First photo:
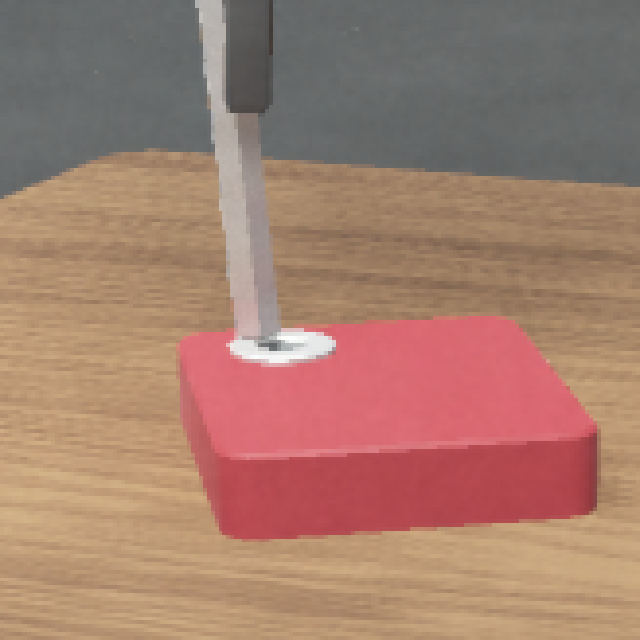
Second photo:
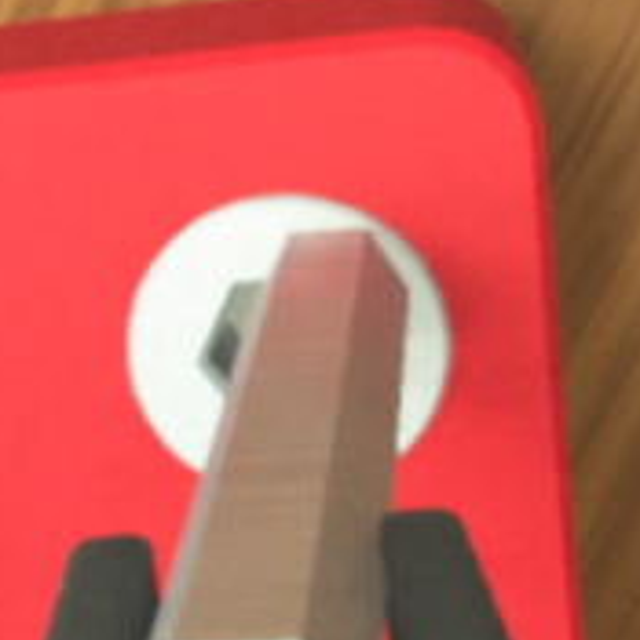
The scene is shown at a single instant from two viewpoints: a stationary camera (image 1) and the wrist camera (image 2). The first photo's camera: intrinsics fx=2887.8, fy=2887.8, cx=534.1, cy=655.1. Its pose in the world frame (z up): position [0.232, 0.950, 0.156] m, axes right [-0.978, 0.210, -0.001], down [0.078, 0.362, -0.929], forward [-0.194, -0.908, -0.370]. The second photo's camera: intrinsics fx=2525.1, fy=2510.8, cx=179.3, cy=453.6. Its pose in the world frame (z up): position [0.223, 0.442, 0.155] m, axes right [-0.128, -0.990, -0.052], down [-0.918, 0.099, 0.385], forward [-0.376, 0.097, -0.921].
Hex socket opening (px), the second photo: (288, 353)
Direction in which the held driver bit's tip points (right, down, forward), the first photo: [0.07, 0.90, 0.42]
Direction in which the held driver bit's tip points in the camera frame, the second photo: [0.11, -0.32, 0.94]
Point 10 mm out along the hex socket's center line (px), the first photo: (280, 289)
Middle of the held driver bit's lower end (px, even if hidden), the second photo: (332, 292)
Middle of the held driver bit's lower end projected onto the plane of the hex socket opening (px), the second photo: (332, 285)

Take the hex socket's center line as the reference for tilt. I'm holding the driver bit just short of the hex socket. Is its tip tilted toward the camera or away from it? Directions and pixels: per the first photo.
Away from the camera.

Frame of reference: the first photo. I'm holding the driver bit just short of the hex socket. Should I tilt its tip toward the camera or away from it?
Toward the camera.

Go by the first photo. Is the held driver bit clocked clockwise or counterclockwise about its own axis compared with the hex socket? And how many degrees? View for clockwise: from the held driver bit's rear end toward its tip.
Clockwise, 2°
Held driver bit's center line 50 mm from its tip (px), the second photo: (269, 621)
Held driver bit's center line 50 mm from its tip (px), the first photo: (227, 57)
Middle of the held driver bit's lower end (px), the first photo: (258, 332)
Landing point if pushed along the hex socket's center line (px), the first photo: (258, 340)
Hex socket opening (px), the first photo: (282, 343)

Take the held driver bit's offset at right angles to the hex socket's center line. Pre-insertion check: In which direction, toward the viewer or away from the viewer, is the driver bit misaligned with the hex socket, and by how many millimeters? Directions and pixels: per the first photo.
Away from the viewer, 2.5 mm

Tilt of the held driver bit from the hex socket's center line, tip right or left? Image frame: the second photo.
Right

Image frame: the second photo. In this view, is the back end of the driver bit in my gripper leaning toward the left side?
Yes

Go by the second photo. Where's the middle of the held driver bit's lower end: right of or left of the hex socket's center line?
Right

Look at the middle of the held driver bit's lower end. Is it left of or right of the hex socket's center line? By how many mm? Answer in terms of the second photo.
Right, 2.5 mm
